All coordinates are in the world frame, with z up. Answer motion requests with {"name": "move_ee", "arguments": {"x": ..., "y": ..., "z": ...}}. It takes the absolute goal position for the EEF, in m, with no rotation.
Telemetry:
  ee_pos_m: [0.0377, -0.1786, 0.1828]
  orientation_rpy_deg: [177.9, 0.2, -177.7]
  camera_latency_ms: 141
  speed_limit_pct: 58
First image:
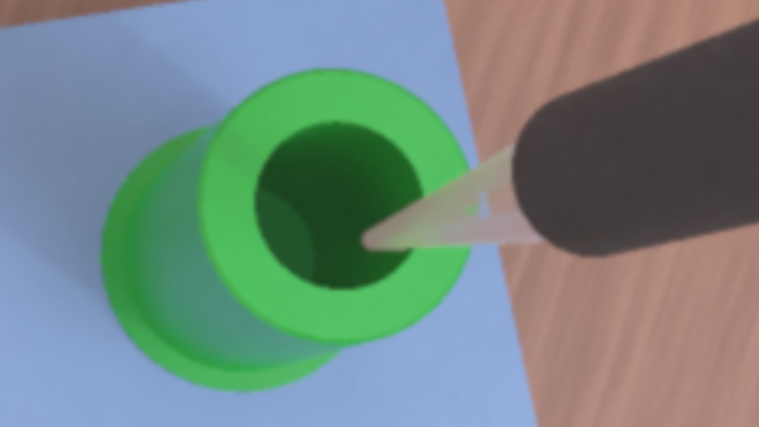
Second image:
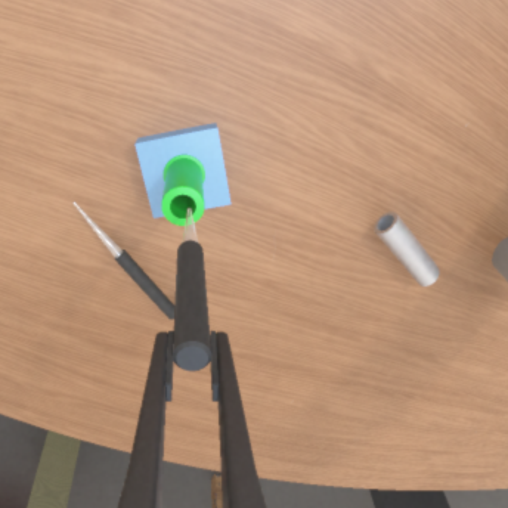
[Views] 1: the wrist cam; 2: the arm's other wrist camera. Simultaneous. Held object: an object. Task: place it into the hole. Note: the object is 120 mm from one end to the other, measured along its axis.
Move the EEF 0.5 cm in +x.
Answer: {"name": "move_ee", "arguments": {"x": 0.0427, "y": -0.1786, "z": 0.1828}}
